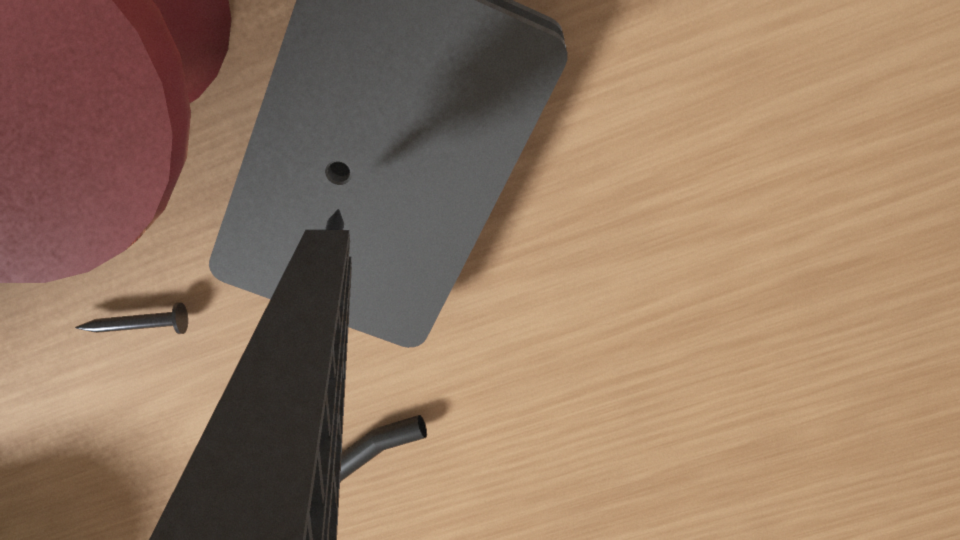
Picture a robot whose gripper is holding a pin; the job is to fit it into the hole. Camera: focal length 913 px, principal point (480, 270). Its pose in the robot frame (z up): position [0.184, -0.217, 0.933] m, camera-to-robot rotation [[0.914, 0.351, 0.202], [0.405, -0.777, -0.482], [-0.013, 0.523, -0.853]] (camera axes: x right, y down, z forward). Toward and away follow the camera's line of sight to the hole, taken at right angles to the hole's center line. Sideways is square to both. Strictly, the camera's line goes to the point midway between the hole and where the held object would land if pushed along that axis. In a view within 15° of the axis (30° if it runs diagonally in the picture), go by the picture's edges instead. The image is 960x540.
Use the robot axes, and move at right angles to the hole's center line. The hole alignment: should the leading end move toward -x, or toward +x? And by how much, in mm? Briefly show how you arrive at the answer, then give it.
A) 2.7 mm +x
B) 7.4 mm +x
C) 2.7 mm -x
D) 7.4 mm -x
Move to the right ≈ -2.4 mm, along [1.00, 0.06, 0.00]
Move away from the viewer ≈ -4.8 mm, along [0.06, -1.00, 0.00]
x: -2.4 × 1.0 + -4.8 × 0.06 = -2.7 mm
=> C
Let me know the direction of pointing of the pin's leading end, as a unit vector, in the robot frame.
[-0.05, 0.05, -1.00]
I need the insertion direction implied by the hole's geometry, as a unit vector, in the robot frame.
[0.00, 0.00, -1.00]
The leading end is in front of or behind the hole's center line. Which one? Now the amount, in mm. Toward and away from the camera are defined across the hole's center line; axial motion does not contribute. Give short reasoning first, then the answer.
Leading end at (338, 210), hole at (338, 172)
Gap along the axis ≈ 7.2 mm
Pushed straight in, it lands at (343, 194)
Its miss has a component of 19.6 px away from the viewer
Scale that way ≈ 4.06 px/mm
Offset = 19.6 / 4.06 = 4.8 mm
=> behind, 4.8 mm
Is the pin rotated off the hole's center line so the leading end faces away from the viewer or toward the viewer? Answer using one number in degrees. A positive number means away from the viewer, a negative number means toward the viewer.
-3
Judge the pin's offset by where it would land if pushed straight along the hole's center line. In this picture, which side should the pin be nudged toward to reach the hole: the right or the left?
It should be nudged toward the left.
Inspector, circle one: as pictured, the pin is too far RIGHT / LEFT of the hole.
Right
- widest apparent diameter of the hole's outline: 23 px
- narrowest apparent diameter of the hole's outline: 20 px
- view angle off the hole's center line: 27 deg
